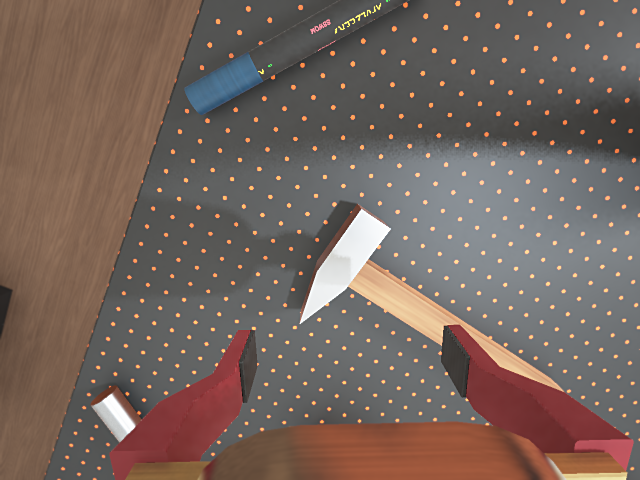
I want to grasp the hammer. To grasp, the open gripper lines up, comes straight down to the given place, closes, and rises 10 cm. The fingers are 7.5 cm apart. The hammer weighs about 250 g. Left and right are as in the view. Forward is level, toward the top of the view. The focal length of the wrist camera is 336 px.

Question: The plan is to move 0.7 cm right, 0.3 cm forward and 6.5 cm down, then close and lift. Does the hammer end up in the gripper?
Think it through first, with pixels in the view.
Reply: Open fingertips: [287, 280] and [414, 277]
Their height above the table: 2.6 cm
Way in: clear.
Between the pads: nothing. They close 0.5 cm short of it.
Answer: No

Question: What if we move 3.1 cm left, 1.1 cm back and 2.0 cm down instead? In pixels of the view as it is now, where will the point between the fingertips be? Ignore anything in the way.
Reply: [278, 341]

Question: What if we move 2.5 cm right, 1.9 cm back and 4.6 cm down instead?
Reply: [386, 328]

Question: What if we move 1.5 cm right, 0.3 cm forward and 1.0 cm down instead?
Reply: [382, 325]

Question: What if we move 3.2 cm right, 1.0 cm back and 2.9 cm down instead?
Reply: [409, 331]

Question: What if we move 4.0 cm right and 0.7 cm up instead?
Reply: [453, 355]

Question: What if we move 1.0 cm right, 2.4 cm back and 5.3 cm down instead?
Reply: [357, 330]

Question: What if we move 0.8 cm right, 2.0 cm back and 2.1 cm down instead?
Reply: [360, 358]

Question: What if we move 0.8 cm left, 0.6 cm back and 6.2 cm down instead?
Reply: [326, 295]
